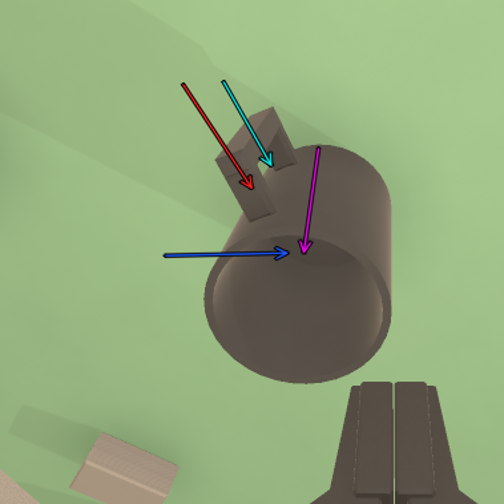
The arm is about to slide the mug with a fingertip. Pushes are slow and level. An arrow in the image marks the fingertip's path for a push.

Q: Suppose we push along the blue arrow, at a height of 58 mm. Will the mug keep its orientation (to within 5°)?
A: Yes.
